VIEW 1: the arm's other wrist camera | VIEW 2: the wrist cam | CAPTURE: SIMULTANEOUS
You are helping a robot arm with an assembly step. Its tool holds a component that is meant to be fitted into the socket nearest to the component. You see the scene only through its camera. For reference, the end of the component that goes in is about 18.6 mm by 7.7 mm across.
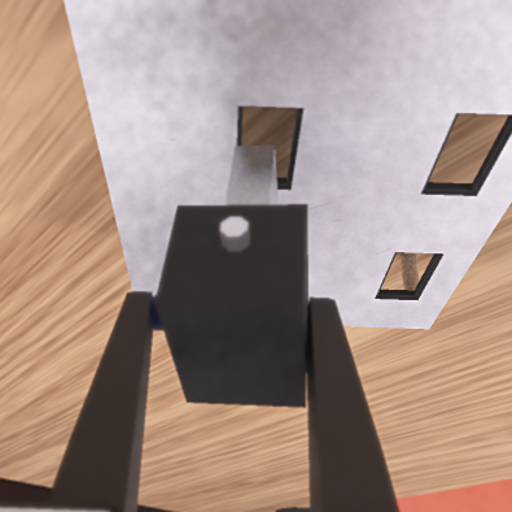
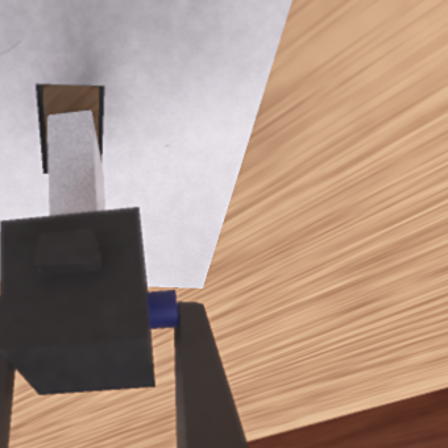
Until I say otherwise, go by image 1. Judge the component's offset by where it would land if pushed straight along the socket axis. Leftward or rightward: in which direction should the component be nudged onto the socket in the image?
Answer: Rightward
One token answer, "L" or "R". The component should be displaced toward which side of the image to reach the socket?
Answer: R
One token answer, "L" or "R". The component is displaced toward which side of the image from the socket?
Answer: L
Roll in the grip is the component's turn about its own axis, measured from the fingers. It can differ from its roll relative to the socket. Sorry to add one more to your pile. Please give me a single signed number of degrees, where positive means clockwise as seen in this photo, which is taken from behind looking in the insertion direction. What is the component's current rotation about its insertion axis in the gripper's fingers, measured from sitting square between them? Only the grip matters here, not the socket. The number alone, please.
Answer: -7
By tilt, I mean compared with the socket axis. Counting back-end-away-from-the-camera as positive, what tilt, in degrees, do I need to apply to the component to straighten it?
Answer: 9 degrees
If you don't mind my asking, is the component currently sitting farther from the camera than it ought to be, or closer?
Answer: farther
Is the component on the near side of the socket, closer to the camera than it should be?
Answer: No
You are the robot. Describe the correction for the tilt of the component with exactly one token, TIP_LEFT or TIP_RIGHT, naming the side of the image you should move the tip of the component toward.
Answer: TIP_LEFT
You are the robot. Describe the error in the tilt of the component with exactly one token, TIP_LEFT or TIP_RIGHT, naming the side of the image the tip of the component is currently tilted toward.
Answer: TIP_RIGHT
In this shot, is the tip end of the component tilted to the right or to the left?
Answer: It's tilted to the right.
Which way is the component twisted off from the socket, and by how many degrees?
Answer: Counterclockwise, 8°
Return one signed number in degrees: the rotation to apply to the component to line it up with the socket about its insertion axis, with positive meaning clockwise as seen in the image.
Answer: 8
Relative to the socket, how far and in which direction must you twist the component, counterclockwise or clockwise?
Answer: Twist it 8° clockwise.
